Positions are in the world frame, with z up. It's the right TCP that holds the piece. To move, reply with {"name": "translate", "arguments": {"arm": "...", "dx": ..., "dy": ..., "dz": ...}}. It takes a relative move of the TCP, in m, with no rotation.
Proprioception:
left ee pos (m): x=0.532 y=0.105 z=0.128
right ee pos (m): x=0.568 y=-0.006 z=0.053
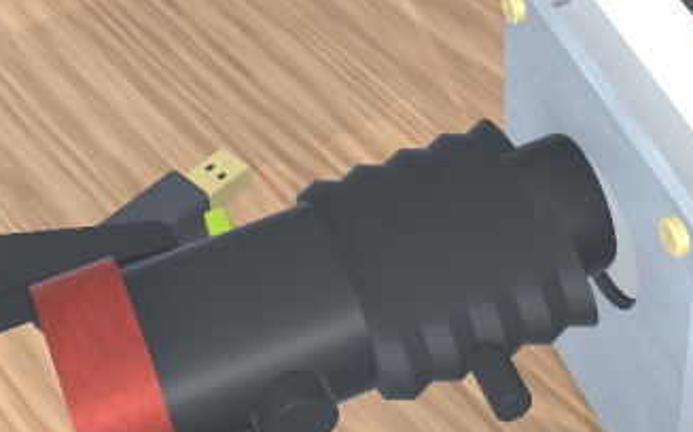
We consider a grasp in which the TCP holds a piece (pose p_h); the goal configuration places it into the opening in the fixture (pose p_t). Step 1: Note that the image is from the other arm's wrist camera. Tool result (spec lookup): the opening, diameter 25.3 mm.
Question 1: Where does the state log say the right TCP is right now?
x=0.568 y=-0.006 z=0.053
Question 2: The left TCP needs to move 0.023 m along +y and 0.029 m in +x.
{"name": "translate", "arguments": {"arm": "left", "dx": 0.029, "dy": 0.023, "dz": 0.000}}
